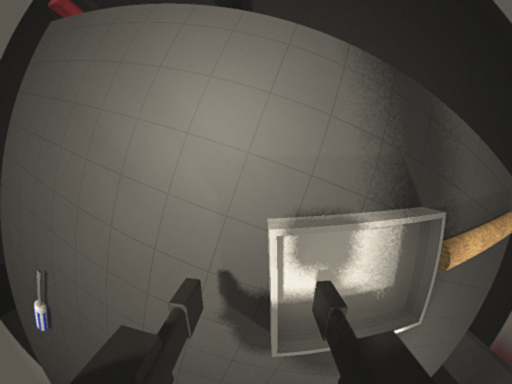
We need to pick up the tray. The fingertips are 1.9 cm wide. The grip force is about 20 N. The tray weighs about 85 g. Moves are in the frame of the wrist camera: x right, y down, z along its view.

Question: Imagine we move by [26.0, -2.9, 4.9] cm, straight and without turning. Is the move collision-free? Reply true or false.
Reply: false

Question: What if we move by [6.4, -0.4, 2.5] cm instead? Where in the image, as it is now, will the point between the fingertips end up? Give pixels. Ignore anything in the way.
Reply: [347, 270]

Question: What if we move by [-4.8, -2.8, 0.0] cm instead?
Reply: [171, 249]
